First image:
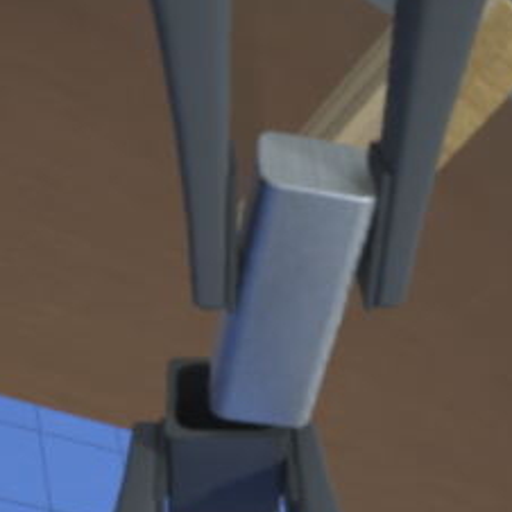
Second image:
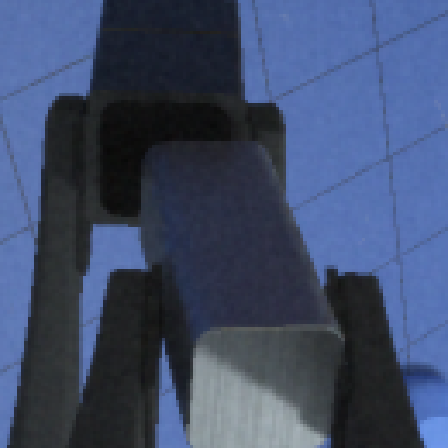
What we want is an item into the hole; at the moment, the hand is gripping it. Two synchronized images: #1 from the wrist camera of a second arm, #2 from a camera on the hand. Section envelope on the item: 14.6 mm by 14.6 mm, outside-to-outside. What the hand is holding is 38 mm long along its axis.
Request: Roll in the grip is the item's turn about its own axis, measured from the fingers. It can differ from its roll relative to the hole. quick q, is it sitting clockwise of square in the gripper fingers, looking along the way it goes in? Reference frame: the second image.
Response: yes
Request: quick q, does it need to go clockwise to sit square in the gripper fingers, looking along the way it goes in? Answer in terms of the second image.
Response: no
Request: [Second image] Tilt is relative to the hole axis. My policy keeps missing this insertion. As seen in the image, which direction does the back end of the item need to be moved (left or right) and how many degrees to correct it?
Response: Left, 9 degrees
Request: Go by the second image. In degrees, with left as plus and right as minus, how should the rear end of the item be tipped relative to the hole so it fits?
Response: +9°
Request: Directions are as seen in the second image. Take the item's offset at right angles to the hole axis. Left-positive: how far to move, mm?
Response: 4.7 mm
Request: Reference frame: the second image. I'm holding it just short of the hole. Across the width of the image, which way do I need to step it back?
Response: To the left.
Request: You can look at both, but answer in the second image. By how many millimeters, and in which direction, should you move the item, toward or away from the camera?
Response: 2.7 mm toward the camera
